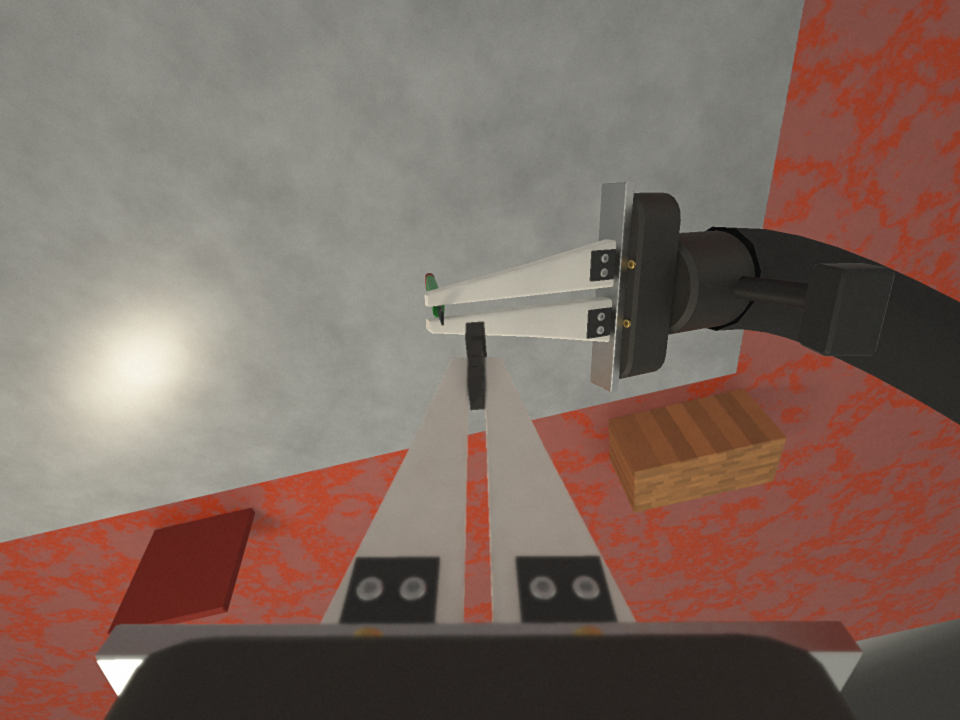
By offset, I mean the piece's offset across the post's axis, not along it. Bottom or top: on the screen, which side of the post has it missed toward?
bottom

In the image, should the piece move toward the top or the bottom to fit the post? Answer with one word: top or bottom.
top

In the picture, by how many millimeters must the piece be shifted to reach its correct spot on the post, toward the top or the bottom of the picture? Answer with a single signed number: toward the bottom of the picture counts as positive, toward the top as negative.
-2 mm

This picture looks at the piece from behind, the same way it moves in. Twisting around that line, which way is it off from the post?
Counterclockwise.

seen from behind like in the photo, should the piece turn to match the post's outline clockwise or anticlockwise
clockwise

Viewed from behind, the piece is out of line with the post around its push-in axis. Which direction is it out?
Counterclockwise

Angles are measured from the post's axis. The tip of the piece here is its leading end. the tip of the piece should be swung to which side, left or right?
left

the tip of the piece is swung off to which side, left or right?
right

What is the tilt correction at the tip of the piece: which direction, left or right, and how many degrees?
Left, 8°

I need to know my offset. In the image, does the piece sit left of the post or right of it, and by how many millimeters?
Right of it, 12 mm

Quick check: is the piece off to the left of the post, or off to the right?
It's off to the right.

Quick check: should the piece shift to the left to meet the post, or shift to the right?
It should shift to the left.

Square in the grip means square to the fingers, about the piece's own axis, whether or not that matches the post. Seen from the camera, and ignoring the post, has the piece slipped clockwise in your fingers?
No

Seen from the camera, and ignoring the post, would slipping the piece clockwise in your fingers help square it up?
Yes

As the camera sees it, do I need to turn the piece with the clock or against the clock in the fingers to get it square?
with

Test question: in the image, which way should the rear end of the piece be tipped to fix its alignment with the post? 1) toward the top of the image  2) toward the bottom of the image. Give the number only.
1
